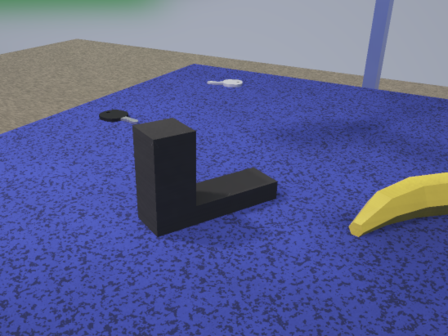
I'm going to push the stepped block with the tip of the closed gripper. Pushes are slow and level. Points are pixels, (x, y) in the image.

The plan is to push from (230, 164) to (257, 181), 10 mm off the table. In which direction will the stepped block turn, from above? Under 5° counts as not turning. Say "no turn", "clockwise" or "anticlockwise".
clockwise
